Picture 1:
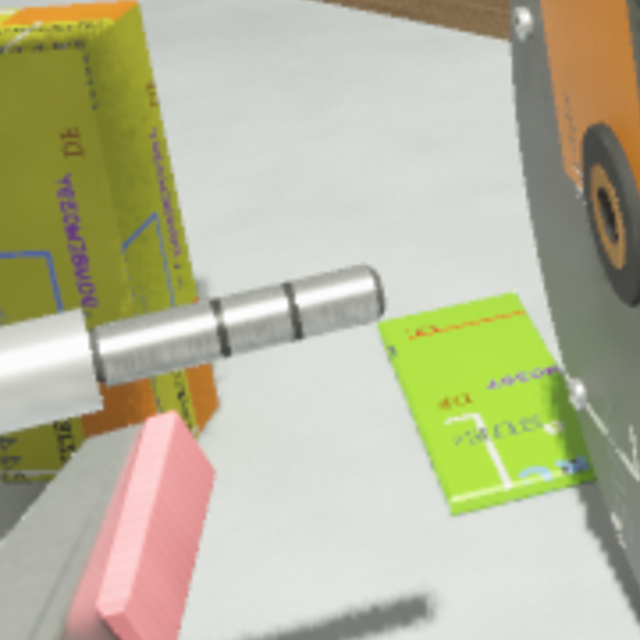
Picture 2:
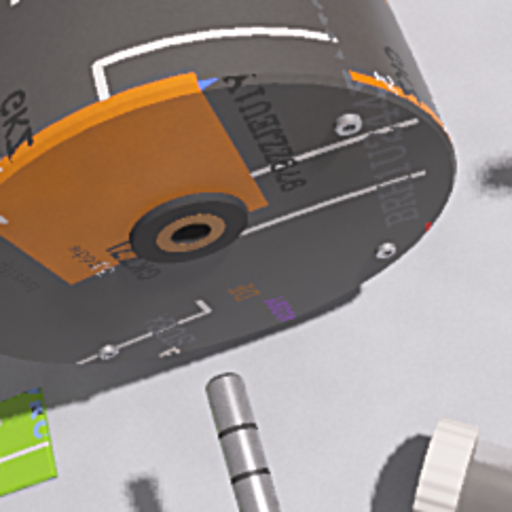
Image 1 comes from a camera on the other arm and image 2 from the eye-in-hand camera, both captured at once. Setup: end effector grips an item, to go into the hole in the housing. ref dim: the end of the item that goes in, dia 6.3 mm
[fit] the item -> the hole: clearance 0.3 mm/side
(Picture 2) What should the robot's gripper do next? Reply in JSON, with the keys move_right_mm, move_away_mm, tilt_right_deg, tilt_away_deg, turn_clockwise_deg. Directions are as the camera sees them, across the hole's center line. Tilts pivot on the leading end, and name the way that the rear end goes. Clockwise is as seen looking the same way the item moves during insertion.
{"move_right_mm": 1.4, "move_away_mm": -3.4, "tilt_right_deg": 0, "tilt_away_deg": 0, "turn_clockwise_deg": 0}
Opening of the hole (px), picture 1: [608, 216]
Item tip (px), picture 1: [380, 290]
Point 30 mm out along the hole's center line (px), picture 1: [333, 281]
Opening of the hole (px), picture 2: [190, 233]
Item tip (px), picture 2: [222, 378]
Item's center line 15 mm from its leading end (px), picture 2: [247, 465]
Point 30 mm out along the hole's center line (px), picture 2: [237, 398]
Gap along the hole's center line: 25 mm
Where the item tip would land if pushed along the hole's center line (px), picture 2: [185, 245]
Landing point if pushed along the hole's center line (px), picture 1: [606, 236]
